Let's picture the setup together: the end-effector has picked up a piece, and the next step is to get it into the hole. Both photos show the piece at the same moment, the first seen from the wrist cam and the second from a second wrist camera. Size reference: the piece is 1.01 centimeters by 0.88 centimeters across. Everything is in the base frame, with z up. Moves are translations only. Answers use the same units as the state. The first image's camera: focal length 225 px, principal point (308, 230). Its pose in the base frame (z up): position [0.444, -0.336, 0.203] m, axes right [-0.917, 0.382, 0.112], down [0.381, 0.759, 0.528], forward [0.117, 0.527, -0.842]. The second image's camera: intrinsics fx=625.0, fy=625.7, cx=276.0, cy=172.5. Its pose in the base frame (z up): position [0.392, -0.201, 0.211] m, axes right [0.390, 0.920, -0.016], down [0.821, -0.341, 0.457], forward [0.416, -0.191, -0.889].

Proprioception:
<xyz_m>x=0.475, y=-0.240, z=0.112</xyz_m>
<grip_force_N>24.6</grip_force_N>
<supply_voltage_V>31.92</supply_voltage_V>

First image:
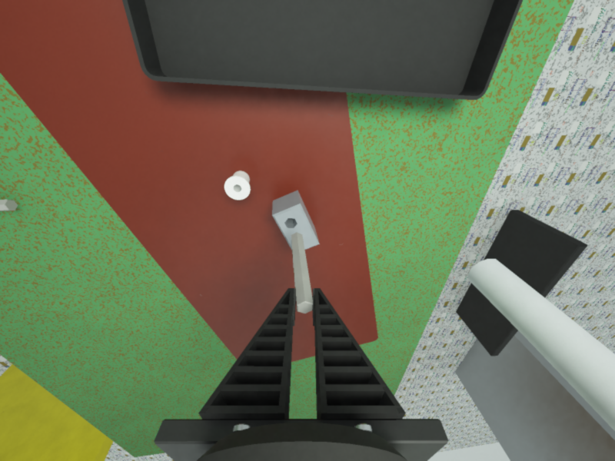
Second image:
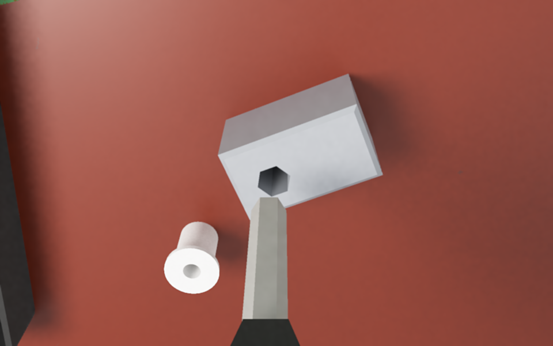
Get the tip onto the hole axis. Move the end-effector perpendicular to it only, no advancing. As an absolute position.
x=0.479, y=-0.240, z=0.112

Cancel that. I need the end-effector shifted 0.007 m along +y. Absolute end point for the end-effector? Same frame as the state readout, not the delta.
x=0.475, y=-0.233, z=0.112
